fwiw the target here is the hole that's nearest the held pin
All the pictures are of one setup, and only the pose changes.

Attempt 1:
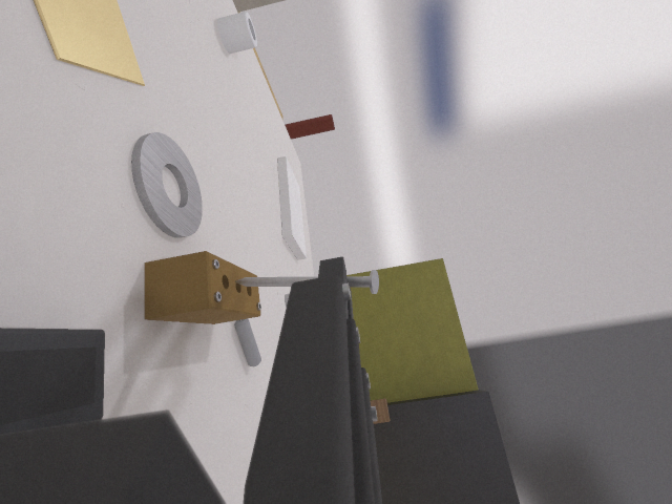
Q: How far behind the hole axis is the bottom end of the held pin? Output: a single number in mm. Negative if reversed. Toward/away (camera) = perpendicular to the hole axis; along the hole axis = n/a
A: -1.5
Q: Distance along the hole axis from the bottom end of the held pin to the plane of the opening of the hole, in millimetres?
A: 5.6 mm

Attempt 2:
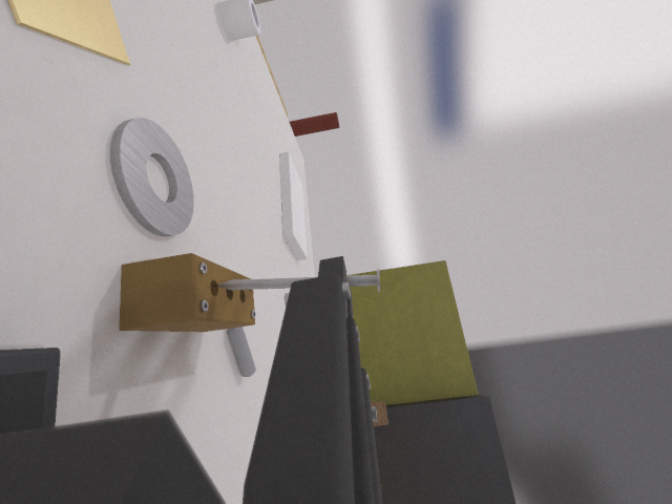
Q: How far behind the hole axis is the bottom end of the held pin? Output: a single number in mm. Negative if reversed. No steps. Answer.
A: 2.0
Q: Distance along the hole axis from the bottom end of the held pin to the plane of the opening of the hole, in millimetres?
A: 0.6 mm
